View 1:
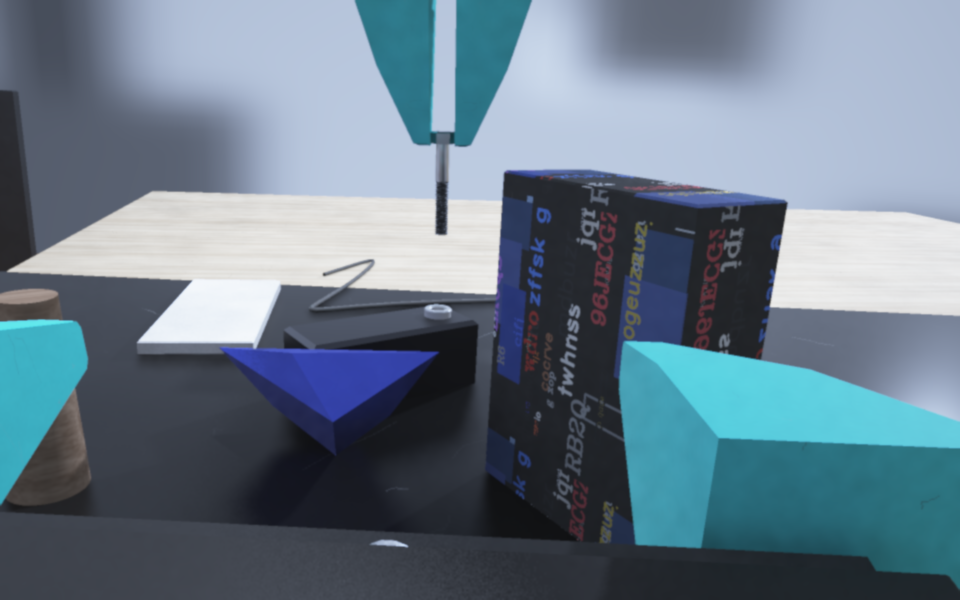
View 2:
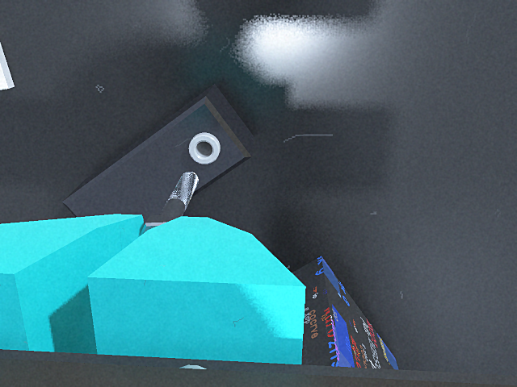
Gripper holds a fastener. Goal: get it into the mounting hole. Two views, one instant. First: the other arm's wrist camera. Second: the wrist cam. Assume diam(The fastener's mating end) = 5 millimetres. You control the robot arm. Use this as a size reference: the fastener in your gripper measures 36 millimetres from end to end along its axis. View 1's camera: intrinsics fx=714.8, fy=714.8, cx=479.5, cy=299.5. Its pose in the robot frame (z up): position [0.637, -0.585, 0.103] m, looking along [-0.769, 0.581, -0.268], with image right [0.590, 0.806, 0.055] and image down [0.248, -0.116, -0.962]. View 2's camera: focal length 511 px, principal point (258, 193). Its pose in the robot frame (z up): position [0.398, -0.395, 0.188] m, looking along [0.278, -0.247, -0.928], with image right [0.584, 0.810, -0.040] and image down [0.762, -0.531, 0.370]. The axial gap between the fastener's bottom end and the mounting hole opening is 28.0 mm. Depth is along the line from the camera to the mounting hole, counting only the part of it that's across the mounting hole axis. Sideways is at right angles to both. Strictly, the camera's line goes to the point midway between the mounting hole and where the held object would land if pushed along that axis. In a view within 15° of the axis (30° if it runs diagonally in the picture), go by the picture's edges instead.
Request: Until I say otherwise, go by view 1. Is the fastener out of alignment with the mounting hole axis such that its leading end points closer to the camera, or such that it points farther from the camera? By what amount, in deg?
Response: 0°
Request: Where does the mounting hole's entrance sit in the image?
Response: (437, 308)
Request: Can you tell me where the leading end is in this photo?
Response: (441, 234)
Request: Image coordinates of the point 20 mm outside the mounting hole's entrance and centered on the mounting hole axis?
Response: (440, 255)
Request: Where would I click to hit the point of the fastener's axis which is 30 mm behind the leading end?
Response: (442, 150)
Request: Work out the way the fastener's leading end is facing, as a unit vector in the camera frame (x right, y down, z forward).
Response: [-0.03, 0.96, 0.28]
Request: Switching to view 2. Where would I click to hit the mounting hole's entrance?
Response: (203, 150)
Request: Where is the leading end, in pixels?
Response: (190, 179)
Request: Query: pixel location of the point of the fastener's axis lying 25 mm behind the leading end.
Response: (170, 217)
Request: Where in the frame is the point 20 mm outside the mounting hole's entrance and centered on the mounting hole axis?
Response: (194, 170)
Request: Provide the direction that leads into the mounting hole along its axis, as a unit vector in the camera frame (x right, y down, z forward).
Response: [0.04, -0.37, 0.93]
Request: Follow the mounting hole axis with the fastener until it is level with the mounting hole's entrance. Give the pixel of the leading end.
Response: (204, 150)
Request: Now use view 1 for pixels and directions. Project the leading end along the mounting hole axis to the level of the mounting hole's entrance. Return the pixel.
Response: (438, 308)
